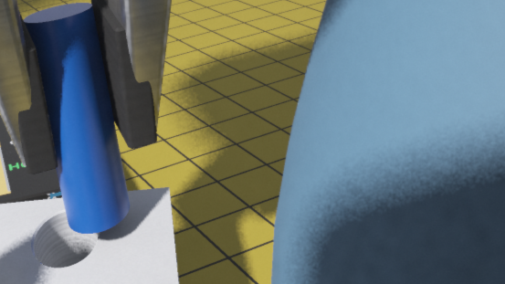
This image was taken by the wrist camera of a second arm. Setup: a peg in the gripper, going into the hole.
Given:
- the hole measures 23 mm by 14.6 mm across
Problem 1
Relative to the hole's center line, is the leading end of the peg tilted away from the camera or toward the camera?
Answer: toward
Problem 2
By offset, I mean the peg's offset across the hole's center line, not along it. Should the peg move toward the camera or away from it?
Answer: toward
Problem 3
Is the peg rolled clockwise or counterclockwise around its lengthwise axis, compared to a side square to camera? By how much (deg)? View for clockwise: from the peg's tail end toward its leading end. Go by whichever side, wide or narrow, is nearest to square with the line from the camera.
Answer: 12° clockwise
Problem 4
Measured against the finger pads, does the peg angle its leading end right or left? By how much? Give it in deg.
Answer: 0°
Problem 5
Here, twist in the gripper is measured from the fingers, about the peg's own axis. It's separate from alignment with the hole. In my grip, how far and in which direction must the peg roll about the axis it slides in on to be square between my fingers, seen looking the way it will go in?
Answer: 20° counterclockwise
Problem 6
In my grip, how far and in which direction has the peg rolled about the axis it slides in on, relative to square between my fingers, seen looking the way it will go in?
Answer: 20° clockwise
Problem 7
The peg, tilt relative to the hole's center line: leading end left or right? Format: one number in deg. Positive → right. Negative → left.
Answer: 2
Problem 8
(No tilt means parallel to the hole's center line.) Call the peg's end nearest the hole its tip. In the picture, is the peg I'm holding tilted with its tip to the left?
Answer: No
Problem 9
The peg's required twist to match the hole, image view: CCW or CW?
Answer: CCW
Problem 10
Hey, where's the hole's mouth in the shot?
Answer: [65, 236]
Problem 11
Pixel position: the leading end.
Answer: [99, 211]
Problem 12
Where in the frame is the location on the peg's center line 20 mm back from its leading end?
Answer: [81, 127]
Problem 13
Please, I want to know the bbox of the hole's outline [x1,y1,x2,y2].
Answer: [33, 209, 97, 266]
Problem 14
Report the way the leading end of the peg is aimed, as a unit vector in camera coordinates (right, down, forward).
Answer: [0.17, 0.93, 0.32]
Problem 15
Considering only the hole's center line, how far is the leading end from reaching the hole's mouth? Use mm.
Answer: 3.8 mm
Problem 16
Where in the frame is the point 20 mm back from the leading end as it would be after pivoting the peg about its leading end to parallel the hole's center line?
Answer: [86, 131]
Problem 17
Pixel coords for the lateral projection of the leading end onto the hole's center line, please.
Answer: [63, 222]
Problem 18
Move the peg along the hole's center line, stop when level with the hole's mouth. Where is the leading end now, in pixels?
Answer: [101, 226]
